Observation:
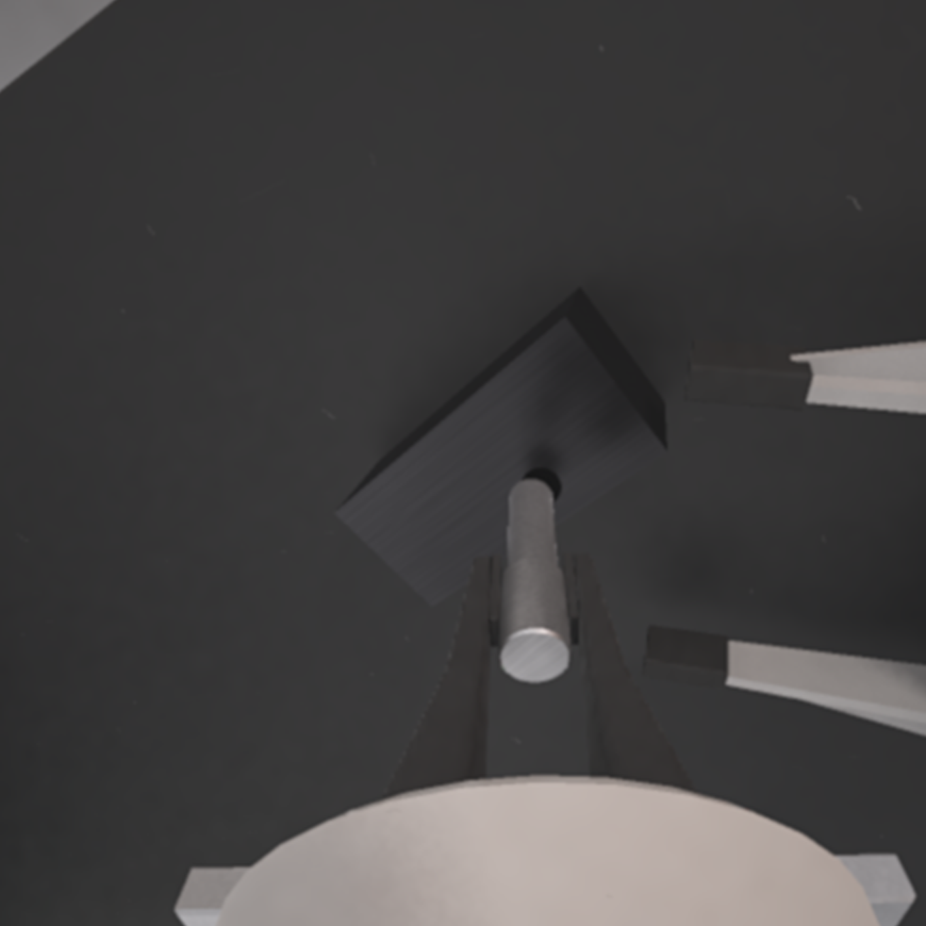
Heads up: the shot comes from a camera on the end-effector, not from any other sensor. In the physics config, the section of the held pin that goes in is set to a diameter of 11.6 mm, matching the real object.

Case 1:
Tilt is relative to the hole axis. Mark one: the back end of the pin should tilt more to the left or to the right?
left
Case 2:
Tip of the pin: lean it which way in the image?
Right
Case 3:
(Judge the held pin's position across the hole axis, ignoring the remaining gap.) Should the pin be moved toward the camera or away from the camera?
away from the camera
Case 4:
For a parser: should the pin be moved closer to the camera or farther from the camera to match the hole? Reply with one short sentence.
It should be moved farther from the camera.
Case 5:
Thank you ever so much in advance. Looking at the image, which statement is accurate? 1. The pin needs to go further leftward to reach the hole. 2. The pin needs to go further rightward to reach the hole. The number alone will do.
2
